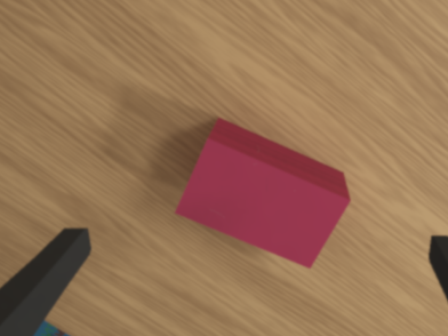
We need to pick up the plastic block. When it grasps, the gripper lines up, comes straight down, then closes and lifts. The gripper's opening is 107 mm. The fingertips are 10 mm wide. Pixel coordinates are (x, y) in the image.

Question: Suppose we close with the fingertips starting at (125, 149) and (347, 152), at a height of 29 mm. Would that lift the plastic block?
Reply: No.
